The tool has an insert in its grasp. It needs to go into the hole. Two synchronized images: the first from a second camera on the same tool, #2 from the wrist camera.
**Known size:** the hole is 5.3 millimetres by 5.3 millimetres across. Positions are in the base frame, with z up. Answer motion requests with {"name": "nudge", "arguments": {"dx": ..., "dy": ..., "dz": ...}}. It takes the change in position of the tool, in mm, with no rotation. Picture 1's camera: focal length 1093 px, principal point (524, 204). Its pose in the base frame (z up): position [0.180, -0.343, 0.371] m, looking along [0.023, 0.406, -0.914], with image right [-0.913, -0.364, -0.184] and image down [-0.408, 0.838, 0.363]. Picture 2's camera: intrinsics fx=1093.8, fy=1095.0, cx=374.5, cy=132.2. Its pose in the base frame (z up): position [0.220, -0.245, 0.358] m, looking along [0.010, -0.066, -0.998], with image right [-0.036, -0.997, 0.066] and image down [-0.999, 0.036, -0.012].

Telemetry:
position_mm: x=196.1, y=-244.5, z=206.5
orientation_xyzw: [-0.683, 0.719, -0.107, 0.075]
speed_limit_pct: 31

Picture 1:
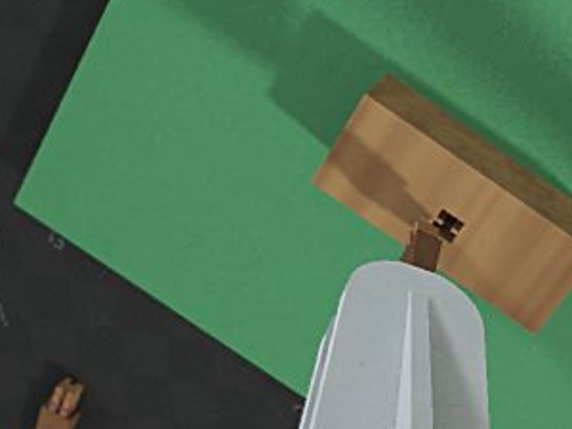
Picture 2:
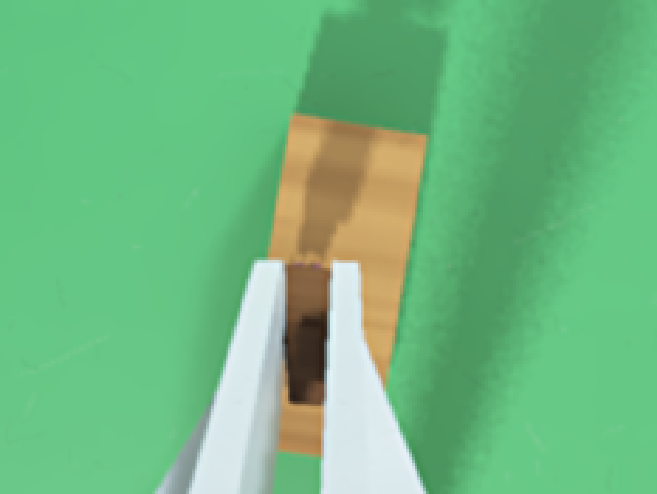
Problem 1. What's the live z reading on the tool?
206.5 mm

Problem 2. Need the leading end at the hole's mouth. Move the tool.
{"name": "nudge", "arguments": {"dx": -3.5, "dy": -2.0, "dz": -2.5}}

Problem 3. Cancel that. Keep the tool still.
{"name": "nudge", "arguments": {"dx": 0.0, "dy": 0.0, "dz": 0.0}}
